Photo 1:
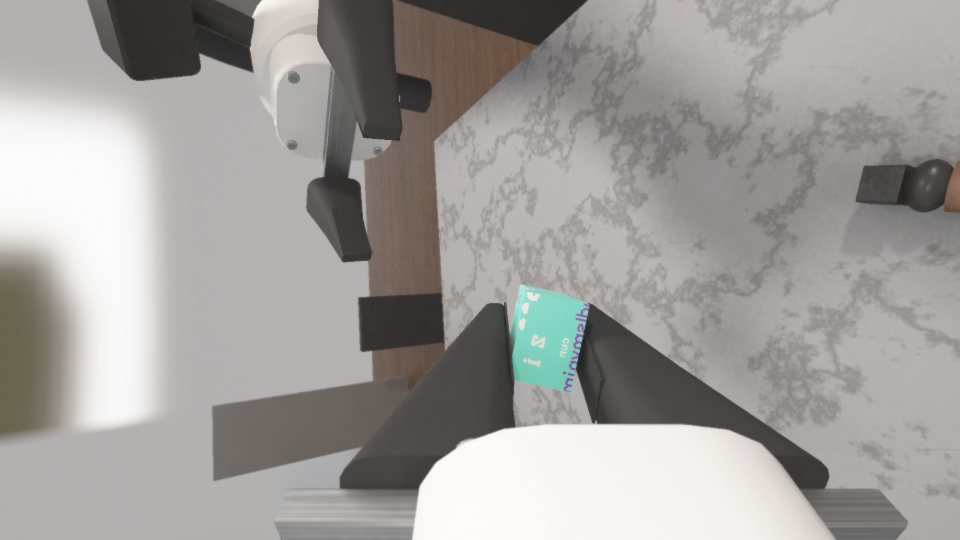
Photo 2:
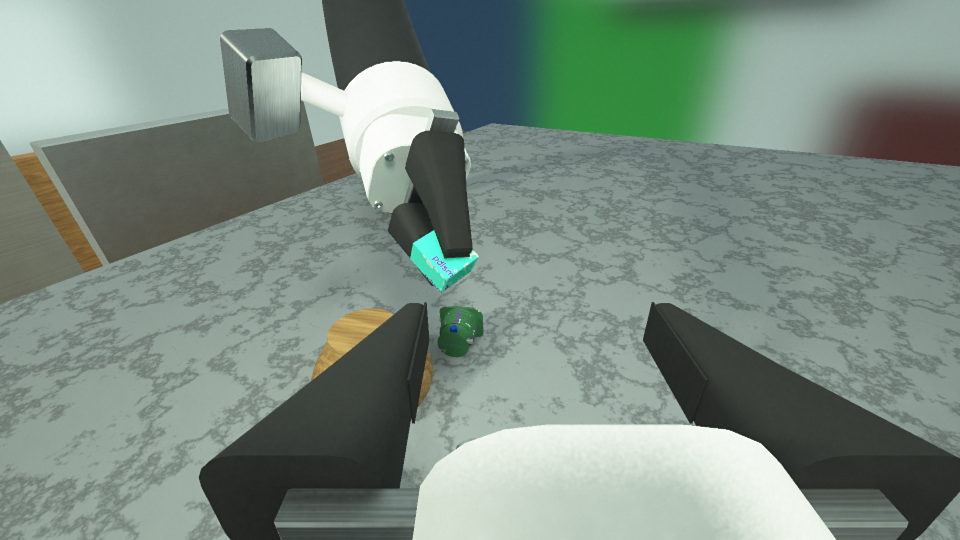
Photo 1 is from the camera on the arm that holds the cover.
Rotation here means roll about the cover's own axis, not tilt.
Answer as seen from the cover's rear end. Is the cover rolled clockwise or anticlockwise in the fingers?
clockwise
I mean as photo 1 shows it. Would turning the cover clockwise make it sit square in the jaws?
no
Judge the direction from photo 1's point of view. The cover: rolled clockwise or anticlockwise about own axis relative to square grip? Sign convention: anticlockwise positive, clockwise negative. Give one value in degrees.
-11.6
